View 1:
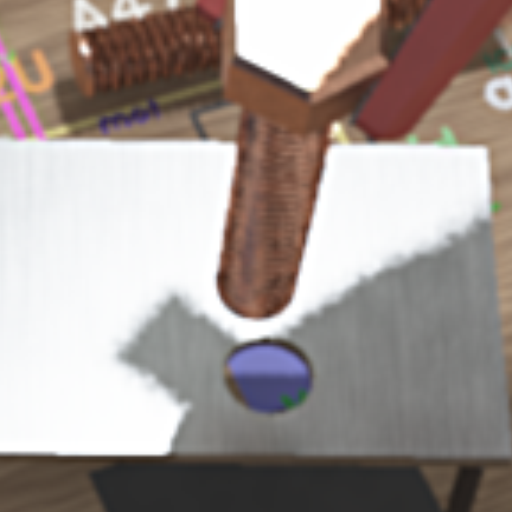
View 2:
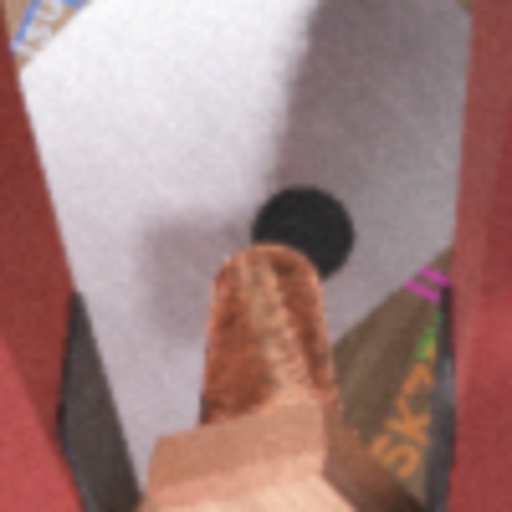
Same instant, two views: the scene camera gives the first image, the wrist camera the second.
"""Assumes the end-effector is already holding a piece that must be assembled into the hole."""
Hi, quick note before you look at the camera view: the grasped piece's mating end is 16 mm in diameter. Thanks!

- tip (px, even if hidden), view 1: (255, 285)
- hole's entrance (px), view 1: (268, 374)
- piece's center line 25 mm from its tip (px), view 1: (267, 225)
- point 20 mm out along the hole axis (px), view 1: (278, 320)
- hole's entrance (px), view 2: (302, 236)
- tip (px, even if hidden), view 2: (267, 294)
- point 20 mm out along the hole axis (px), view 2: (297, 254)
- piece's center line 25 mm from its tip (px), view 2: (267, 344)
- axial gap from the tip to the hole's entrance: 33 mm
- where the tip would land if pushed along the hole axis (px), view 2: (279, 259)
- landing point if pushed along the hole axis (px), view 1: (239, 376)
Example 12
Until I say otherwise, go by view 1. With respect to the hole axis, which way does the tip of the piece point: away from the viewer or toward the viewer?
away
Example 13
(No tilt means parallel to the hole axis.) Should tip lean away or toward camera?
toward
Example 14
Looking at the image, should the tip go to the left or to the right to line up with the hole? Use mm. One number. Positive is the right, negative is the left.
5
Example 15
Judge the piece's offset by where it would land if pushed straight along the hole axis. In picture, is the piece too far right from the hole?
No
